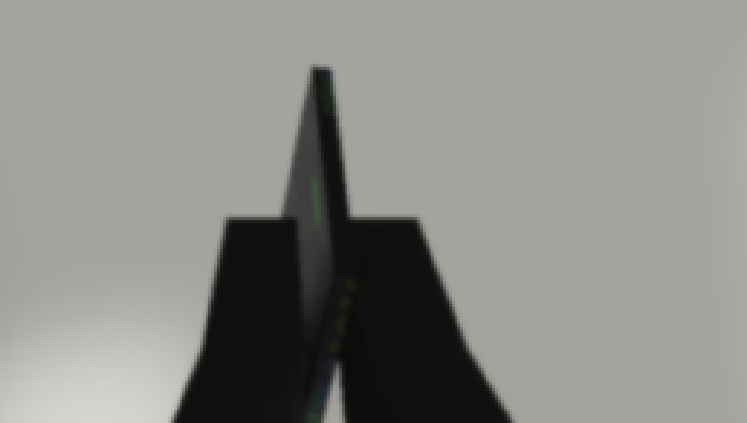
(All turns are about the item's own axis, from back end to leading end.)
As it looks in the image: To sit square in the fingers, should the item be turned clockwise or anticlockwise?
anticlockwise
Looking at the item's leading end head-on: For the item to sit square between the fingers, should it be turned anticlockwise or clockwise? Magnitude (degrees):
clockwise, 8°
